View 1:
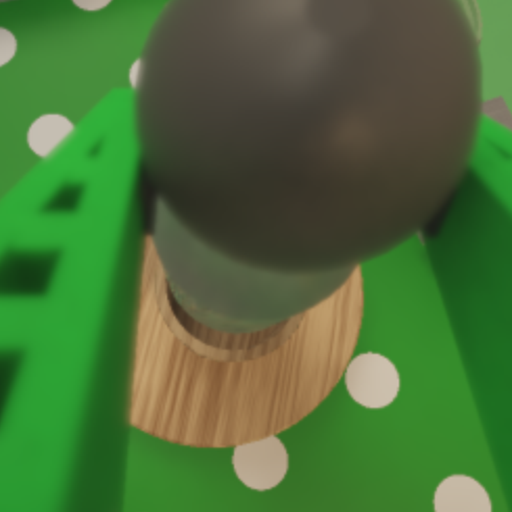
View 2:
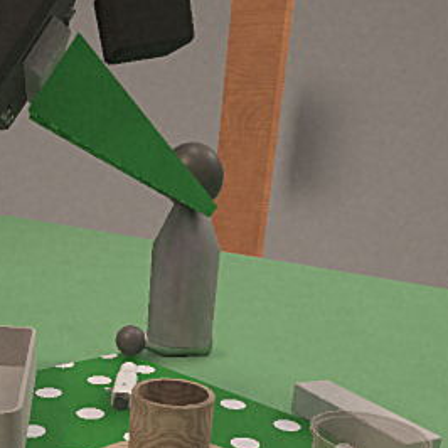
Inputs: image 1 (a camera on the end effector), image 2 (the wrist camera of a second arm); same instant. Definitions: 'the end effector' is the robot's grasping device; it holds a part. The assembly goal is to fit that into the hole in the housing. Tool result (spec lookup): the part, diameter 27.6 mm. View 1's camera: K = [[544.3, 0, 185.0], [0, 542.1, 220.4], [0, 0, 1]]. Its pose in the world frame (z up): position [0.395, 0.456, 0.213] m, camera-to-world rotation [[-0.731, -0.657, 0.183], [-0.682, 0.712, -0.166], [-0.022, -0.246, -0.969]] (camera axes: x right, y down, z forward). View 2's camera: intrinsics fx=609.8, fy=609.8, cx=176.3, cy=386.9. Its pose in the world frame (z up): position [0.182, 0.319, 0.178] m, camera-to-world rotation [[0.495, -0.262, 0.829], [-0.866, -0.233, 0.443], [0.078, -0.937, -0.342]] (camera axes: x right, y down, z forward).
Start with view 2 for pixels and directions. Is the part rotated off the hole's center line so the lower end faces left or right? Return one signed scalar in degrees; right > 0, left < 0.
0
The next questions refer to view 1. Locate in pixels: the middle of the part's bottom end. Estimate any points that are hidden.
x=236, y=261
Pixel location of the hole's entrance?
x=232, y=281
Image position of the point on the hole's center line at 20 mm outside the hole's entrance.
x=238, y=268
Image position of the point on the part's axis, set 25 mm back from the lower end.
x=248, y=231
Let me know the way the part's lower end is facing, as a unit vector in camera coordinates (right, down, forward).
[0.02, 0.25, 0.97]
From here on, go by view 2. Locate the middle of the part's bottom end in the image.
x=178, y=339
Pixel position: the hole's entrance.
x=173, y=392
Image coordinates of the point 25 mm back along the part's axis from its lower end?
x=183, y=281
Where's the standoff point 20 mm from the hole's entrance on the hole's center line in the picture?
x=176, y=348
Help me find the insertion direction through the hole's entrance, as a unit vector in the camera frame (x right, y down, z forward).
[-0.08, 0.94, 0.34]
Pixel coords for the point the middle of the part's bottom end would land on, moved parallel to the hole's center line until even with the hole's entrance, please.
x=174, y=391
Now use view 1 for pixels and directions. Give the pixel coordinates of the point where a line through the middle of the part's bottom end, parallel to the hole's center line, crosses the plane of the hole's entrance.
x=229, y=278
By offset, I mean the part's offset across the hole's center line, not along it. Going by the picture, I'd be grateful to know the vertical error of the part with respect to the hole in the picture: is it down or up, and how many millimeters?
Up, 1 mm
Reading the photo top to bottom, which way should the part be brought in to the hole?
Toward the bottom
